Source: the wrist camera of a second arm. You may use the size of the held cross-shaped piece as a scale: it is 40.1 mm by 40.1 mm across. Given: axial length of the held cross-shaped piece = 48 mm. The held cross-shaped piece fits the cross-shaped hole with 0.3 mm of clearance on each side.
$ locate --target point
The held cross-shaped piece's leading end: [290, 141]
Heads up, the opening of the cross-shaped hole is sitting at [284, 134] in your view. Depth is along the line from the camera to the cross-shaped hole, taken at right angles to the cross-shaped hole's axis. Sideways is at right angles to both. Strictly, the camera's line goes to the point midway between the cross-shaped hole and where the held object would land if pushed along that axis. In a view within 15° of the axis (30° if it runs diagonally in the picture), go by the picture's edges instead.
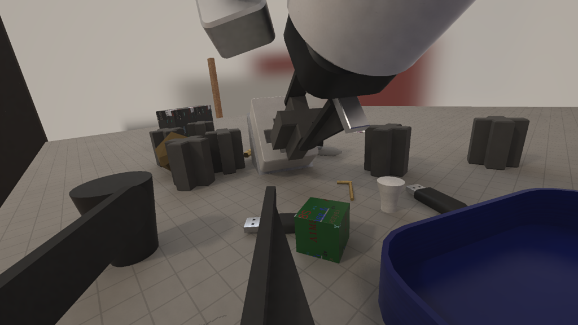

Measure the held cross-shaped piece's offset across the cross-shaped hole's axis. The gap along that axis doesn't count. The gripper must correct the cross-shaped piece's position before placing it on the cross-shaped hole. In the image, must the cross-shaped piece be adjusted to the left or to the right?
To the left

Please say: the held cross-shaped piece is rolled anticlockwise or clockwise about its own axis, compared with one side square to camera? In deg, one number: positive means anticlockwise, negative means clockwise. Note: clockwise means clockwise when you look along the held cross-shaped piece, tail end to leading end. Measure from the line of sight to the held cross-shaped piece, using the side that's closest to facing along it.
35

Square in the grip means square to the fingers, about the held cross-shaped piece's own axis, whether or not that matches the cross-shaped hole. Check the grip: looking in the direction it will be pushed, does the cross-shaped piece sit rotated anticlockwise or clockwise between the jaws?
It sits rotated clockwise between the jaws.

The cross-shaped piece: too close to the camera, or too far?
Too close

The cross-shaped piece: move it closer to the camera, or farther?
Farther

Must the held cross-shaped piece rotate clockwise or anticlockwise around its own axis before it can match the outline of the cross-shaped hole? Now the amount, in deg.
1 degree anticlockwise
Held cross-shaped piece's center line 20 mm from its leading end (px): [295, 132]
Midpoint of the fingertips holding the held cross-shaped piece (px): [298, 127]
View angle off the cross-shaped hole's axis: 29 degrees
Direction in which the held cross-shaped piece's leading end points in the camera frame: [-0.20, 0.35, 0.91]
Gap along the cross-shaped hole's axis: 0.0117 m
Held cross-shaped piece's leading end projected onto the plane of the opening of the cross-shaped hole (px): [288, 146]
